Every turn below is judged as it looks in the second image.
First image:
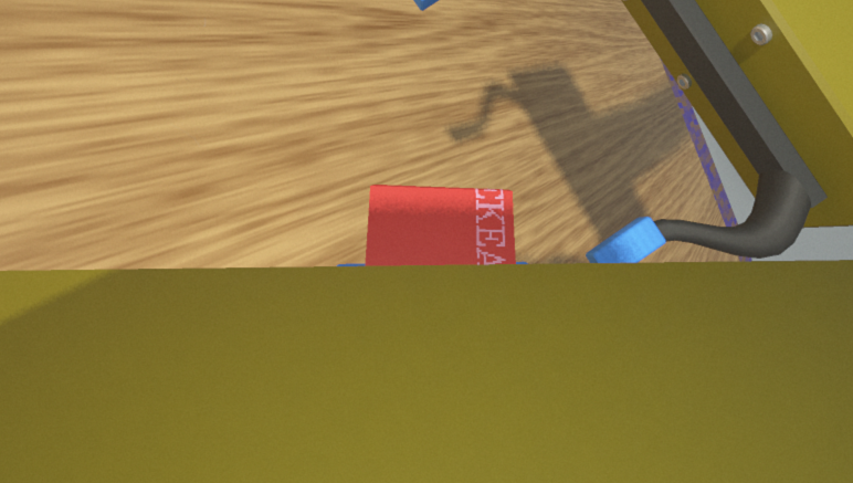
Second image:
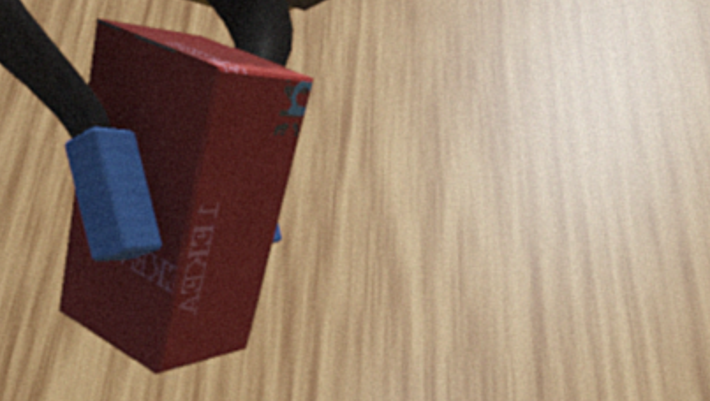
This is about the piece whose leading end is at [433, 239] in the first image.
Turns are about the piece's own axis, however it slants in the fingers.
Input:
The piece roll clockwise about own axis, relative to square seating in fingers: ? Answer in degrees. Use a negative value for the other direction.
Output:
-3.3
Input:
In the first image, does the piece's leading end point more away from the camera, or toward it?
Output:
Away
